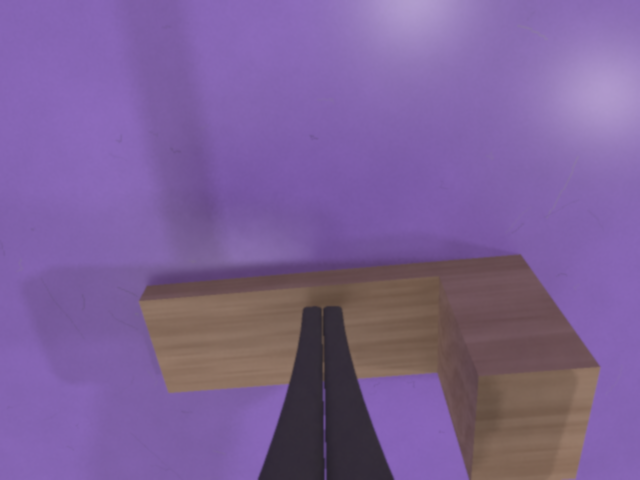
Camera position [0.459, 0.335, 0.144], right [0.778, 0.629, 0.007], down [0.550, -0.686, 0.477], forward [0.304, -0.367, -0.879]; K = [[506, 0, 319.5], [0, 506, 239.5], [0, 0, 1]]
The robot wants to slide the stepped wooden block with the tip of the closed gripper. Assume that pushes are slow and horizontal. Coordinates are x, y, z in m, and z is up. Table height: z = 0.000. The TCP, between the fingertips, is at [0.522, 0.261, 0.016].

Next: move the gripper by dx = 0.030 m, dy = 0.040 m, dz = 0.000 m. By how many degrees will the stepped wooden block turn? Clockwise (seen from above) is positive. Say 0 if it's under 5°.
8

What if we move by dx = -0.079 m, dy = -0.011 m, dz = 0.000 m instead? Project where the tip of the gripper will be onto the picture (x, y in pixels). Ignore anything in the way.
[73, 197]

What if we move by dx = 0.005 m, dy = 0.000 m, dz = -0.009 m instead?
[333, 307]

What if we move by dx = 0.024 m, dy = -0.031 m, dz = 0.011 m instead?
[318, 431]

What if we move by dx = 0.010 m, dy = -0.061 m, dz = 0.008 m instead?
[236, 452]
